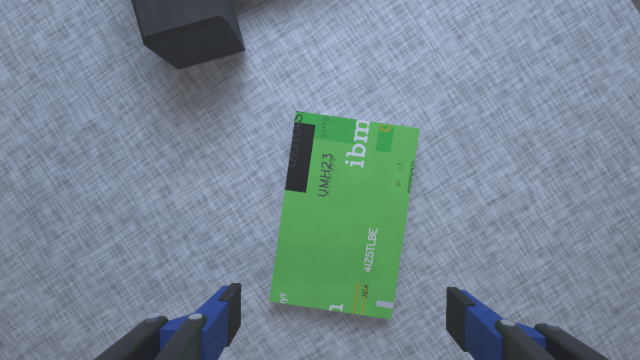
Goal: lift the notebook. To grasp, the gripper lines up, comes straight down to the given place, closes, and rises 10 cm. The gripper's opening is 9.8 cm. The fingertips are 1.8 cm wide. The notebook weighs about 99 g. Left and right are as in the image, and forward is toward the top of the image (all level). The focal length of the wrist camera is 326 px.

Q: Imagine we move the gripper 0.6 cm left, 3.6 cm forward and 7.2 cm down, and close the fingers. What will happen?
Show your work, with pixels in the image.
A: Open fingertips: (258, 212) and (398, 214)
Their height above the table: 0.4 cm
Way in: a finger hits the notebook at (407, 201).
Answer: A finger hits the notebook on the way in.
